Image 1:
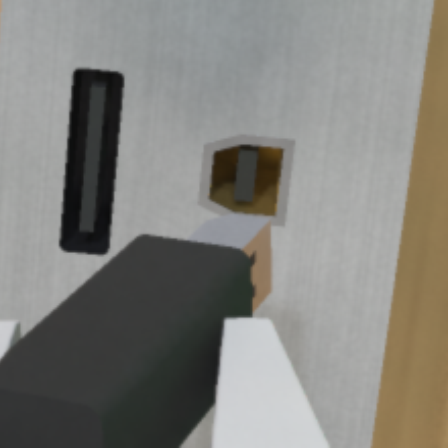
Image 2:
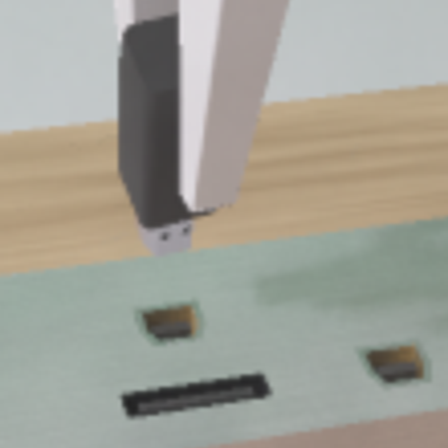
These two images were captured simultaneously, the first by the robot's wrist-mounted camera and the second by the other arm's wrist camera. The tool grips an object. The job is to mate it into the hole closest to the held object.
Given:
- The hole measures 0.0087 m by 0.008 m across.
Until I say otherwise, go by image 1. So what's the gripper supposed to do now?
Swing the object's back end 20 degrees right and 3 degrees farther from the camera, pivoting on its leading end. Twist it 7 degrees clockwise, as seen from its back end. Shift the object 0.8 mm farther from the camera. Then slide it straight in.
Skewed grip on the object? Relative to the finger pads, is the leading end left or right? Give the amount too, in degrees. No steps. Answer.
Right, 19 degrees
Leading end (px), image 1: (239, 249)
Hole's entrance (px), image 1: (245, 178)
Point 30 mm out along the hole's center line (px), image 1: (233, 317)
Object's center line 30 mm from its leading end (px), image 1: (110, 384)
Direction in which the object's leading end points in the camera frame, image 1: [0.33, -0.17, 0.93]
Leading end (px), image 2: (166, 235)
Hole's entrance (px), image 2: (171, 323)
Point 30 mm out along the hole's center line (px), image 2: (171, 170)
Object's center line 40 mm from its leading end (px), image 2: (174, 65)
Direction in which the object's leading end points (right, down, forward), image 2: [-0.08, 0.45, 0.89]
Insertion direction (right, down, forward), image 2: [-0.03, 0.73, 0.68]
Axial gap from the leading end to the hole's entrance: 18.0 mm
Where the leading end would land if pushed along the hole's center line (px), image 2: (166, 324)
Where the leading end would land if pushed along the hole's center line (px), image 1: (246, 172)
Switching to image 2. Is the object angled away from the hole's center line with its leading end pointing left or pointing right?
Left
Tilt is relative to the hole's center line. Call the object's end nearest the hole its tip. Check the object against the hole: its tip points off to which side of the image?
Left
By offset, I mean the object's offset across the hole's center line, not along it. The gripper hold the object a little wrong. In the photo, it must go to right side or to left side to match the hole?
Right side
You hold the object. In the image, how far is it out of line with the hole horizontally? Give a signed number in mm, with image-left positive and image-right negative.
+0.8 mm
